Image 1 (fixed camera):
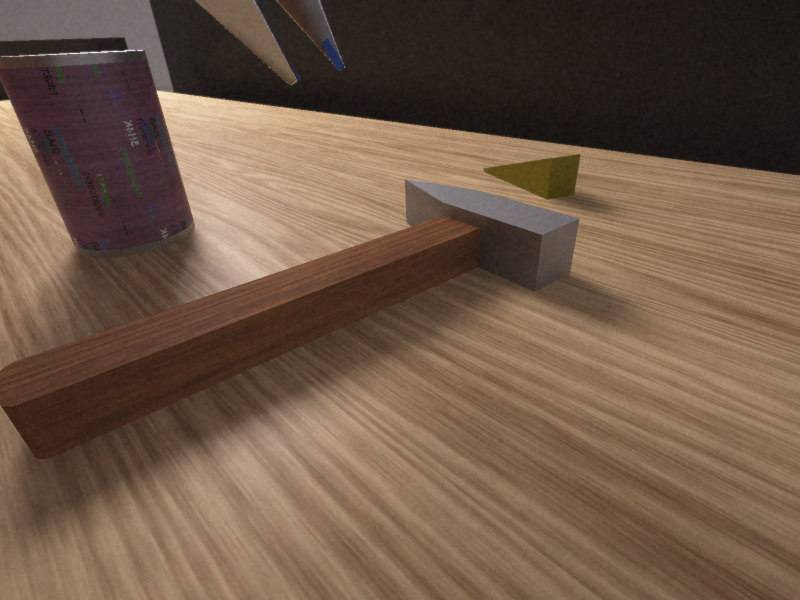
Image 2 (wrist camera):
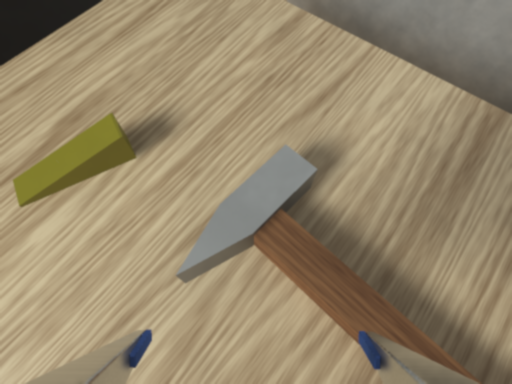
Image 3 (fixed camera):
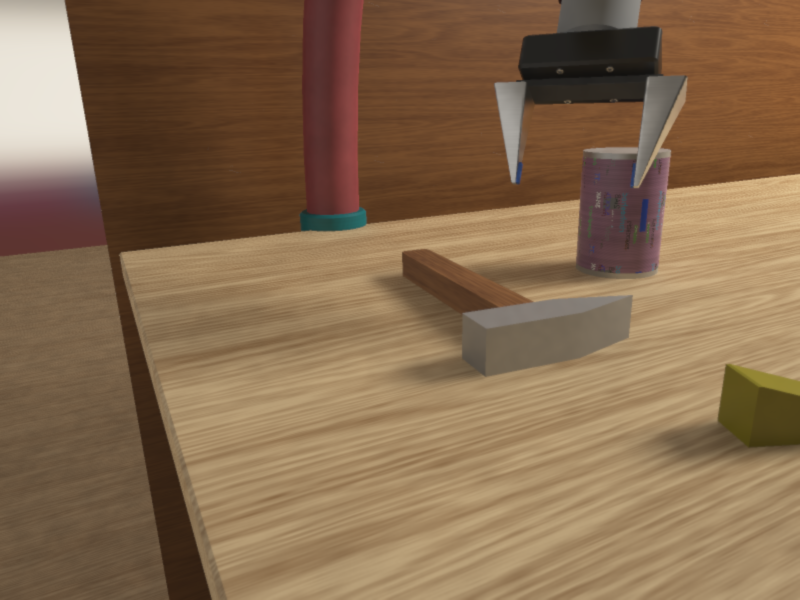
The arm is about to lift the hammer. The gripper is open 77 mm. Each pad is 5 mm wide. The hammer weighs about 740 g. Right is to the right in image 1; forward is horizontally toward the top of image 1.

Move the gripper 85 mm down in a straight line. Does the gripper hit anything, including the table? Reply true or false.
false
